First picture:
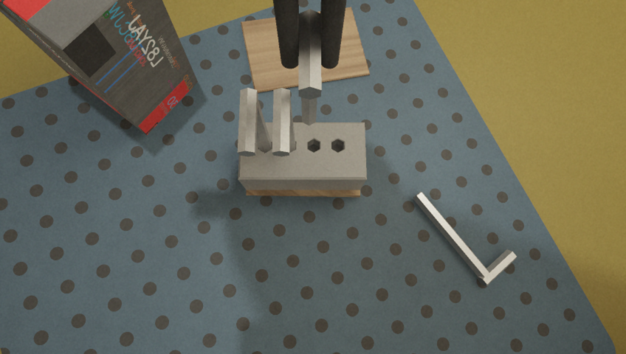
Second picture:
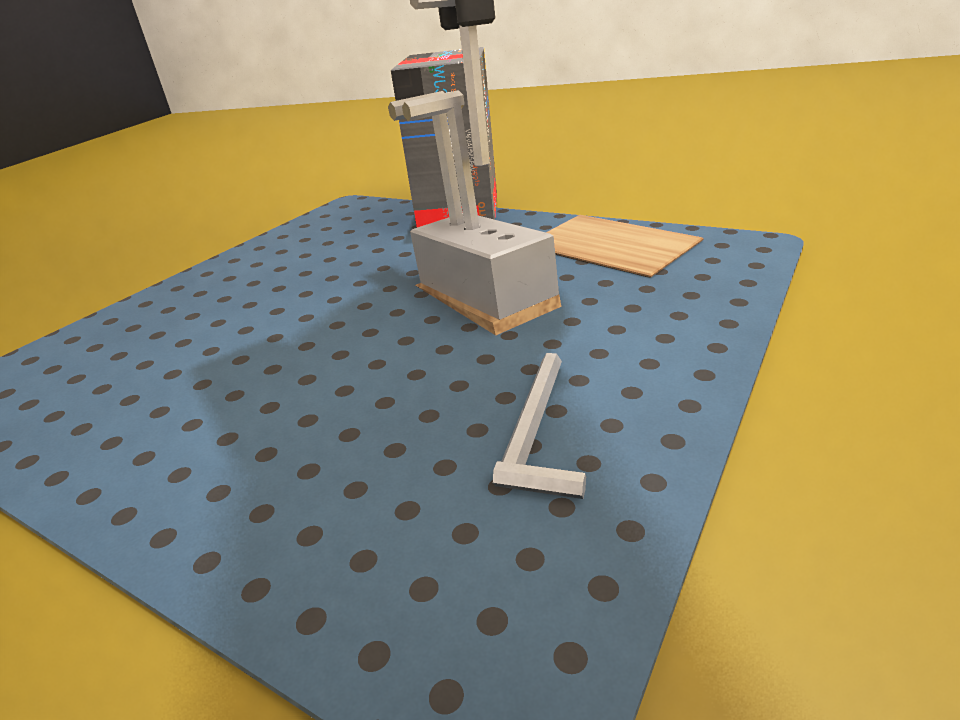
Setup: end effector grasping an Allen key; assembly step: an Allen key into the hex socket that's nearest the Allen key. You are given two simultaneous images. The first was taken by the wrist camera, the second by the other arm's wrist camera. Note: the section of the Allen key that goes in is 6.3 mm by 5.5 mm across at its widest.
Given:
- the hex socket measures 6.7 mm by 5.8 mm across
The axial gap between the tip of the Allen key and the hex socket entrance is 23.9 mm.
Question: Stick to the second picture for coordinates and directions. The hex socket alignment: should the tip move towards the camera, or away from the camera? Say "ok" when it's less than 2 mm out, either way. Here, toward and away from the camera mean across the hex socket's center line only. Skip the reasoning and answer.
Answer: towards

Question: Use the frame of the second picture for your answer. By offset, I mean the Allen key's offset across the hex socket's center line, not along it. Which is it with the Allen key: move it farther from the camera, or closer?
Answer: Move it closer to the camera, 3.3 mm.

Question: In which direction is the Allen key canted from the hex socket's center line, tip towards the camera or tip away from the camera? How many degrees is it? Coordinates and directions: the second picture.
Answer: towards, 1°

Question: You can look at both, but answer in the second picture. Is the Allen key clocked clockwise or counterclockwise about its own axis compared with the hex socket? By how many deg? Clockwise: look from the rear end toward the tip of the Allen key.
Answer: 0°

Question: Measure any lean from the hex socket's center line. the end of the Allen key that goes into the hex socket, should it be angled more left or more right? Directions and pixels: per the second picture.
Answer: right

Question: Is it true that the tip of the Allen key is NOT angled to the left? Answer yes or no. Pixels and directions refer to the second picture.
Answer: no
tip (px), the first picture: (308, 118)
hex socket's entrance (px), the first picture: (313, 145)
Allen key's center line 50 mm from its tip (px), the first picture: (309, 36)
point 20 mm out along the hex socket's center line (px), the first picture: (314, 129)
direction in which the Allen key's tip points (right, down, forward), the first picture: [-0.01, 0.27, 0.96]
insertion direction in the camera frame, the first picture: [0.00, 0.23, 0.97]
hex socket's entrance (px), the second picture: (488, 231)
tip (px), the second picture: (482, 164)
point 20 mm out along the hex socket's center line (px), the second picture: (480, 177)
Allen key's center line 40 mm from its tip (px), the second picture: (469, 40)
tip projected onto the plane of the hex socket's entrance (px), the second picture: (491, 228)
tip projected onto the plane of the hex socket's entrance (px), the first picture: (309, 139)

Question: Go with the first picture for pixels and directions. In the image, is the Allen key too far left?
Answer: Yes

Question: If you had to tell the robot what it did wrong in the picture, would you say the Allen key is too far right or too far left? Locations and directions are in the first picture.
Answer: I'd say it's too far left.
